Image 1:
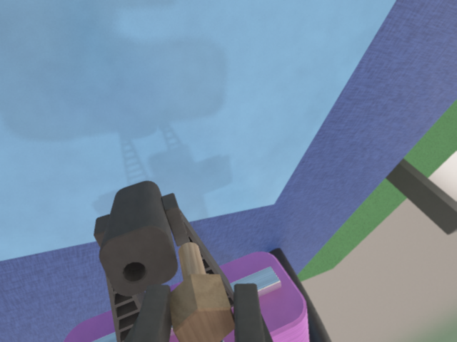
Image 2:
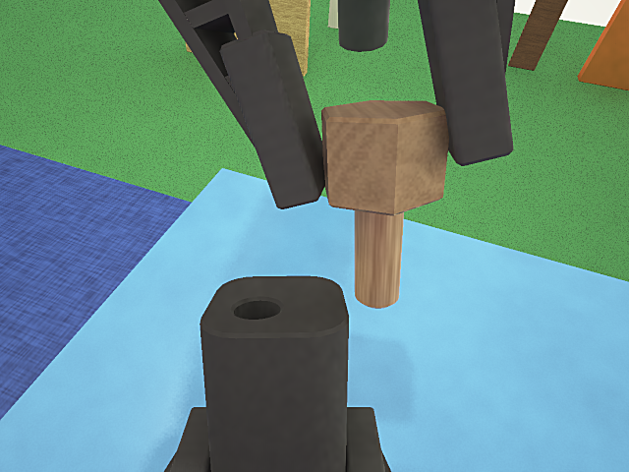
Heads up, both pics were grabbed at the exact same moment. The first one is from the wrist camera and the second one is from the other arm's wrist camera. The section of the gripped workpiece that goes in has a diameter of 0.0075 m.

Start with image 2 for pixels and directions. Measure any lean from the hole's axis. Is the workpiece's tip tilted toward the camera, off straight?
No.
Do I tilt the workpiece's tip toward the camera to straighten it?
Yes.
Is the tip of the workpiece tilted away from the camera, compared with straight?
Yes
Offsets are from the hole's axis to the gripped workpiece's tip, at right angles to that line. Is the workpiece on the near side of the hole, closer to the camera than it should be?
No
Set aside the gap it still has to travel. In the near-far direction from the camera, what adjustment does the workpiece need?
Move it nearer the camera.
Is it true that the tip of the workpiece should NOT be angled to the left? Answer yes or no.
no
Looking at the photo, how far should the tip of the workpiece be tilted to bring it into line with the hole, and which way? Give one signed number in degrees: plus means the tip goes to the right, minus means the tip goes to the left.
-3°
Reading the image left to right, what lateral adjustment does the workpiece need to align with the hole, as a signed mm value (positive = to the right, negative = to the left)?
-20.3 mm
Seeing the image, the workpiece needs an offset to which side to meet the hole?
The left
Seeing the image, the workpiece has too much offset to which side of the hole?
The right
